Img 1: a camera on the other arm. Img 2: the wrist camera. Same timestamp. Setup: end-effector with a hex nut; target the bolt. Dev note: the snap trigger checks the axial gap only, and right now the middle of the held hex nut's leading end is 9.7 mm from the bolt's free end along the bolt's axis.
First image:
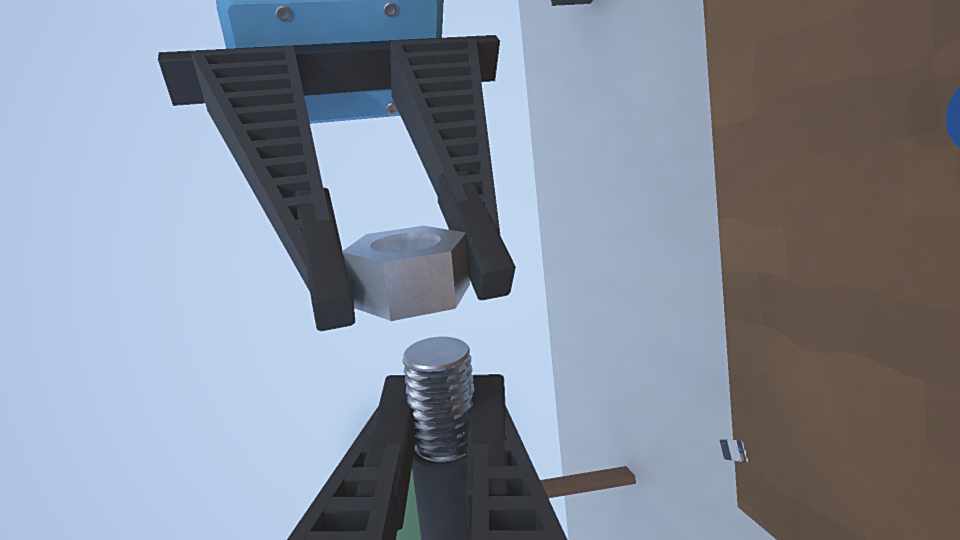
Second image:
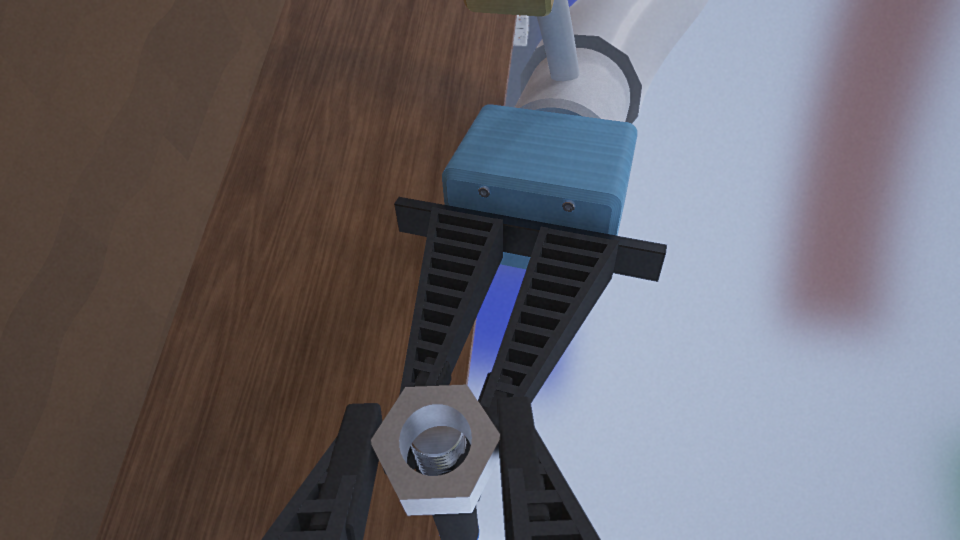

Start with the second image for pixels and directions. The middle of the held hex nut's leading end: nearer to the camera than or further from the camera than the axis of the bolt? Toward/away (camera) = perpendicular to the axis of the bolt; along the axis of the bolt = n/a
nearer

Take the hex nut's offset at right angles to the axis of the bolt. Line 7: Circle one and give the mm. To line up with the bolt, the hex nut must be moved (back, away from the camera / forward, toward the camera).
Back, away from the camera, 11.7 mm

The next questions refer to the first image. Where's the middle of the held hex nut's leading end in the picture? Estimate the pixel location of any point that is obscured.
(411, 296)

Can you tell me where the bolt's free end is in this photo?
(436, 350)

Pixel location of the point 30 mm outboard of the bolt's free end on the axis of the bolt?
(423, 223)

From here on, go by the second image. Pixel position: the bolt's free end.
(435, 427)

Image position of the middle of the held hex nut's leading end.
(440, 458)

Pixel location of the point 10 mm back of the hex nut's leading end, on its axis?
(436, 444)

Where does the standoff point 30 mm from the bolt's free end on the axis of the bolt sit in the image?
(424, 378)

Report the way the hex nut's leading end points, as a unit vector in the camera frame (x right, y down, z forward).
[0.02, 0.60, 0.80]

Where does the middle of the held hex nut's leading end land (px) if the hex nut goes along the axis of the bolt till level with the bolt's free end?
(443, 470)

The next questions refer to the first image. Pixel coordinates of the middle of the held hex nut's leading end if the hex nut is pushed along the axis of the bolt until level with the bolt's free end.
(416, 332)
